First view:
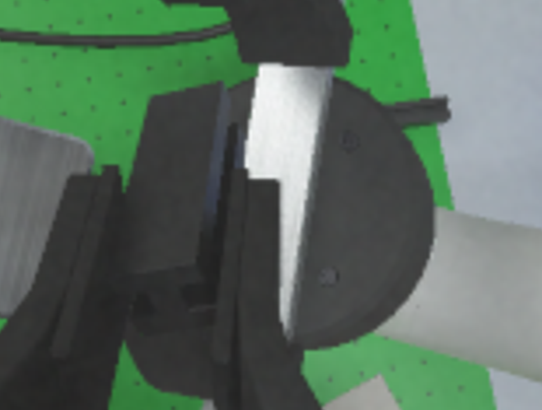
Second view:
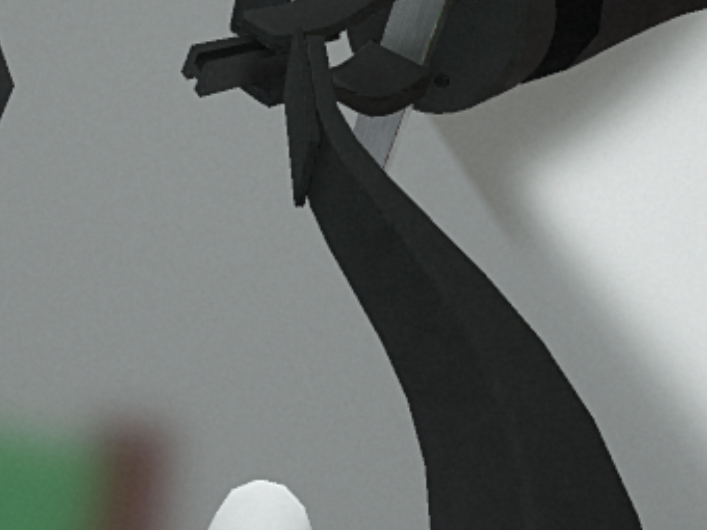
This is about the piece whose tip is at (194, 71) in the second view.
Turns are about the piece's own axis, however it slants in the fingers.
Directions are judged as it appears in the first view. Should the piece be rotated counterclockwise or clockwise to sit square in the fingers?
Clockwise

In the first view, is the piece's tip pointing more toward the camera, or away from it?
Away

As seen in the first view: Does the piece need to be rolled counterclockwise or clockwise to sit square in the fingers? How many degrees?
Clockwise, 17°
